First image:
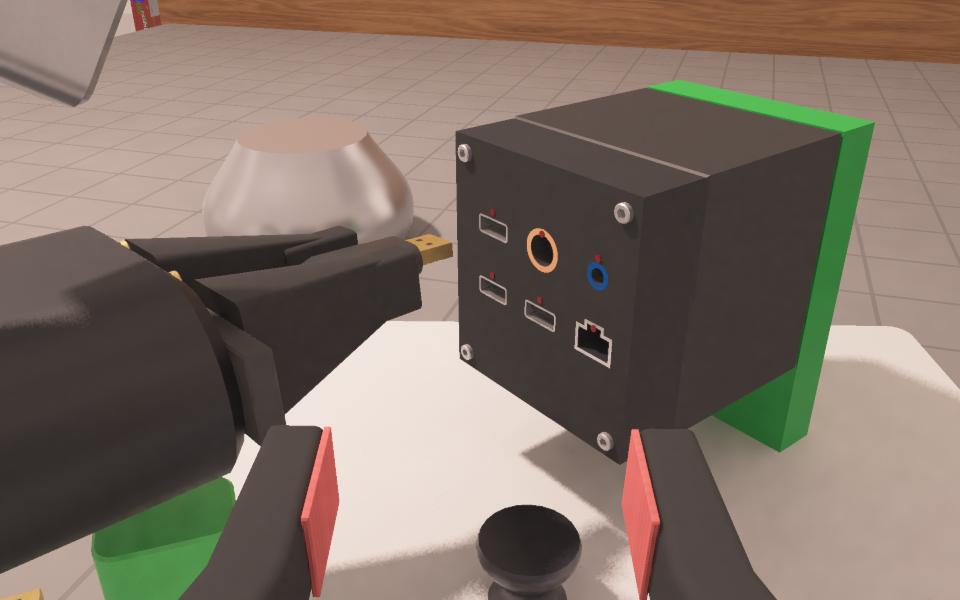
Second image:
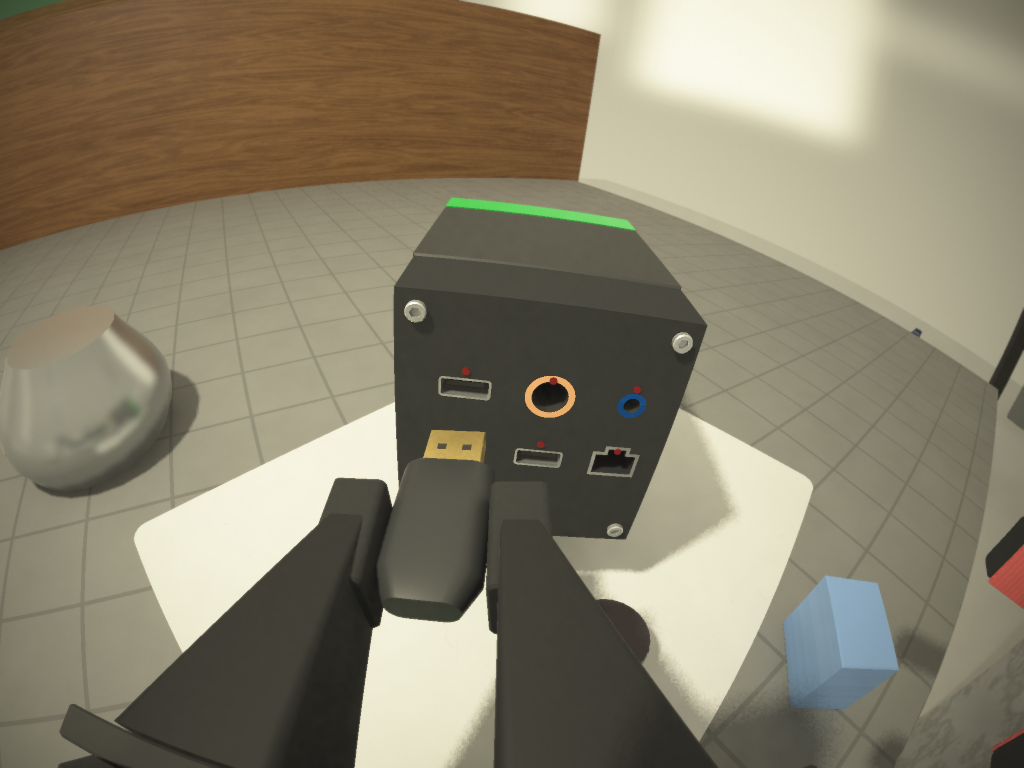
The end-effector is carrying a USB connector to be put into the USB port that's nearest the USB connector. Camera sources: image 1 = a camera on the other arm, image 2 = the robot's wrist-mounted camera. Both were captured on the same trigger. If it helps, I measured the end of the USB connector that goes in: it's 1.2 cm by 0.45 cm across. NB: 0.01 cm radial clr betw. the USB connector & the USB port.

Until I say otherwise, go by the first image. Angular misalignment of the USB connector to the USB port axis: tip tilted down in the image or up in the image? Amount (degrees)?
1.4 degrees down
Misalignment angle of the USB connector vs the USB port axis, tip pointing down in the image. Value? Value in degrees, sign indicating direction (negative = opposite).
+1.4
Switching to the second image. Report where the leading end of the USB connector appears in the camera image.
(458, 438)
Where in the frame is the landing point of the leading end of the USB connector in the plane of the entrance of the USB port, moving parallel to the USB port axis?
(467, 388)
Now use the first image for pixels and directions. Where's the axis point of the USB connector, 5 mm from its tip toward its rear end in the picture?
(427, 249)
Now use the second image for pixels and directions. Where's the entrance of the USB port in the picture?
(464, 388)
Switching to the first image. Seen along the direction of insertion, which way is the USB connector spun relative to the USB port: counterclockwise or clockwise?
It's spun counterclockwise.
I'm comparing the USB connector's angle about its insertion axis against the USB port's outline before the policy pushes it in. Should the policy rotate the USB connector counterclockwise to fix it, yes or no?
No.
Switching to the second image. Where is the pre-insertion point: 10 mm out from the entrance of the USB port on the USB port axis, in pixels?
(460, 411)
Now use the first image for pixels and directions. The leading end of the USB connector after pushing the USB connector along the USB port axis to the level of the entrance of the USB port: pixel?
(494, 228)
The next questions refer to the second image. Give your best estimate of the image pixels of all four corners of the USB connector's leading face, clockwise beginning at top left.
(431, 429), (485, 431), (486, 447), (433, 444)
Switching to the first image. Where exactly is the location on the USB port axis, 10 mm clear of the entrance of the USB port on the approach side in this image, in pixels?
(467, 235)
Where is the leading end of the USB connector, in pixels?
(441, 245)
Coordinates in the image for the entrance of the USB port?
(493, 228)
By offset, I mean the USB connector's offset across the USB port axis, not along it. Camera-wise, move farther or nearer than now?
Farther
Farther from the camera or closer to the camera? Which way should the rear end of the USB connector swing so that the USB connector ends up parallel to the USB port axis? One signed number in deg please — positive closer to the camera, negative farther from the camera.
+1.6
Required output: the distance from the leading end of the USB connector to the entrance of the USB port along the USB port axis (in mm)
20.0
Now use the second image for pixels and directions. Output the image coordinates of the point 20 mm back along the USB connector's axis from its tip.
(444, 503)
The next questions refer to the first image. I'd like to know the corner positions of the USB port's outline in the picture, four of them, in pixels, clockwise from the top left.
(480, 214), (506, 226), (506, 241), (480, 229)
